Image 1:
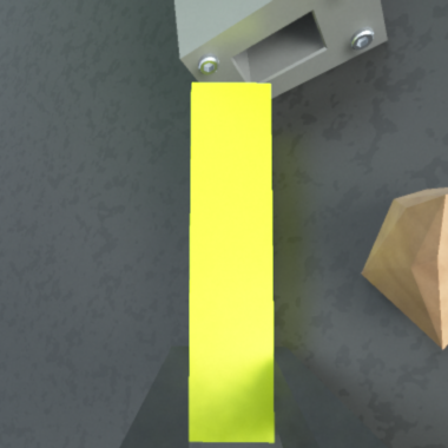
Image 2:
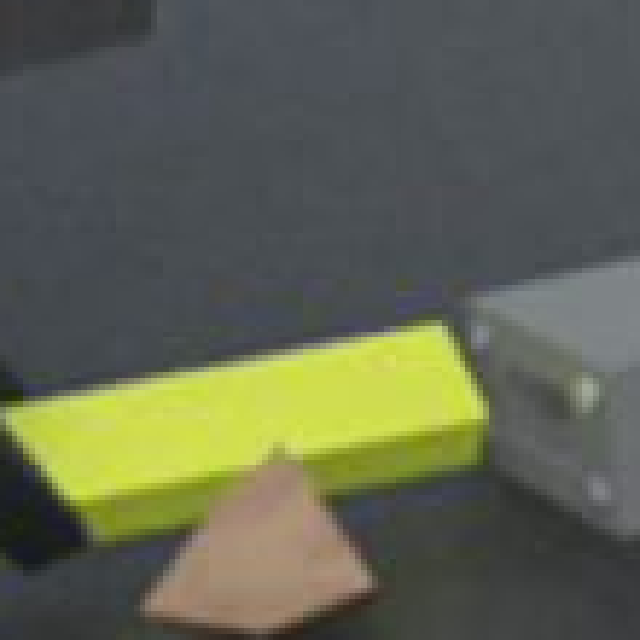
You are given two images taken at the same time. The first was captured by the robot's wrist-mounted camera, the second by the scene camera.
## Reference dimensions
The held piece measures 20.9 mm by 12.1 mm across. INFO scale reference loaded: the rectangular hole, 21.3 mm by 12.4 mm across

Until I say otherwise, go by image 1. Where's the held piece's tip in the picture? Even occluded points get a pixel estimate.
[228, 99]
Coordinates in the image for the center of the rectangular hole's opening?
[278, 53]
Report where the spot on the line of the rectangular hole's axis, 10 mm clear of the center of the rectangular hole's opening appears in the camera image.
[283, 86]
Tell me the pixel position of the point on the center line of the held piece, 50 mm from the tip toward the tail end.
[228, 272]
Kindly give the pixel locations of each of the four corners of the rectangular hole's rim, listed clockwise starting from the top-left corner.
[232, 58], [311, 12], [325, 48], [251, 87]
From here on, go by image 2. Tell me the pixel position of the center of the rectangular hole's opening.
[536, 415]
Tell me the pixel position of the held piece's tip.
[458, 393]
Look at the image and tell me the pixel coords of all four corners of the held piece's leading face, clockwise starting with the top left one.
[441, 324], [486, 416], [476, 462], [432, 370]
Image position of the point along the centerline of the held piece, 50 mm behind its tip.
[182, 448]
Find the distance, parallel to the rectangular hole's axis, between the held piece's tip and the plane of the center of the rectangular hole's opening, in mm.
6.3 mm
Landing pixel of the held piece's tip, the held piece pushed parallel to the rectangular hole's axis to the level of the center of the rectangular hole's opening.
[490, 385]
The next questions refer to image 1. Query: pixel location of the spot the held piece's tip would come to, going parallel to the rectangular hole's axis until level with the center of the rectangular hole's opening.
[226, 79]
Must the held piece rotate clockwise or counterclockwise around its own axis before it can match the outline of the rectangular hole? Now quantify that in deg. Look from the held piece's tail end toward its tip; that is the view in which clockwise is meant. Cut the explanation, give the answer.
counterclockwise, 32 degrees
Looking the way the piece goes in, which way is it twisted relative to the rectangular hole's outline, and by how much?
Clockwise, 32°
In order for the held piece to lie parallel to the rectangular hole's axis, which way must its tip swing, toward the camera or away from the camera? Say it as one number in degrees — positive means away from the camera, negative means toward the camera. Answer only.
2
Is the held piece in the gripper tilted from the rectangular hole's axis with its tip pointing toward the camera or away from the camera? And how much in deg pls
toward, 2 degrees
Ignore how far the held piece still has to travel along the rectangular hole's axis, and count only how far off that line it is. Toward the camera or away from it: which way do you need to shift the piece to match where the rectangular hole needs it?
Toward
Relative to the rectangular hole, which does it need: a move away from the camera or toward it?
toward
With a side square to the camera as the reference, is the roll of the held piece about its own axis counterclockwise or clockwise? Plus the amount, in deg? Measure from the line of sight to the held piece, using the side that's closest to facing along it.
clockwise, 6 degrees
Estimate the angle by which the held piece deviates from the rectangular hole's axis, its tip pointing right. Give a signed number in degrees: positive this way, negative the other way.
6
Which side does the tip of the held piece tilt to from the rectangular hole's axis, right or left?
right
